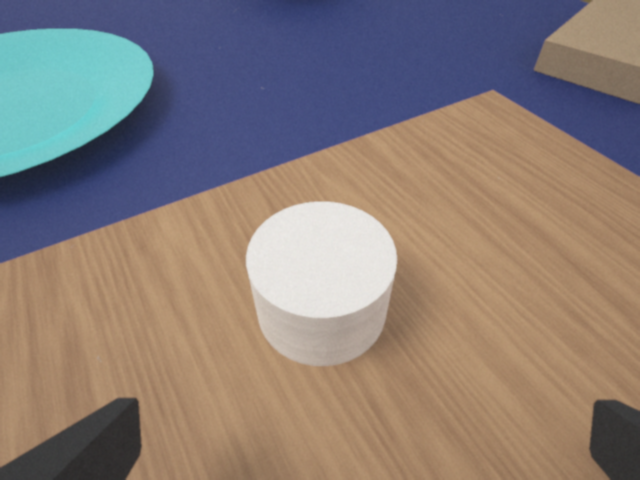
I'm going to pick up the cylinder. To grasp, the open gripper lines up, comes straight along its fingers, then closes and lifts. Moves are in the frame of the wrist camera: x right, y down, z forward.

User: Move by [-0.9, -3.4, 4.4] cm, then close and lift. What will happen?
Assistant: It's held firmly, and lifts cleanly.

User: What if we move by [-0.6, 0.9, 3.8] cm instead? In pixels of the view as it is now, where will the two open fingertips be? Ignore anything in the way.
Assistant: [169, 402] and [499, 403]

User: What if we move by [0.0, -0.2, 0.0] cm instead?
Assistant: [140, 414] and [591, 416]

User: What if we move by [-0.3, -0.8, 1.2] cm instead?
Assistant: [146, 376] and [550, 377]

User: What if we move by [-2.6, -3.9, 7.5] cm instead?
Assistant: [154, 253] and [414, 253]

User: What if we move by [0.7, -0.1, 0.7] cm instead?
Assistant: [179, 407] and [602, 409]

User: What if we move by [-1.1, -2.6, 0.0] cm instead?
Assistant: [96, 318] and [547, 319]
